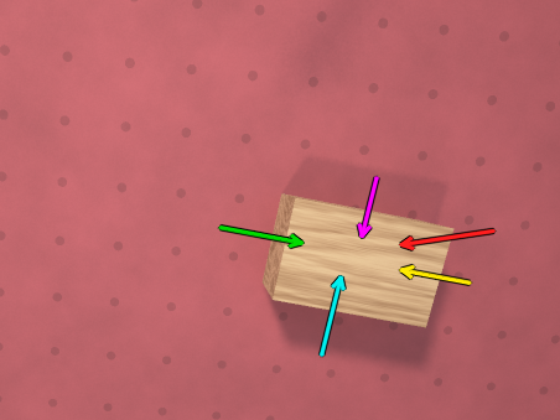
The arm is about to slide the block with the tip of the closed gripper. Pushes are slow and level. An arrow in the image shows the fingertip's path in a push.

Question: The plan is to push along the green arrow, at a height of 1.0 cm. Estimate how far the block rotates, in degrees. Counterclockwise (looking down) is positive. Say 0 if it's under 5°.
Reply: 0
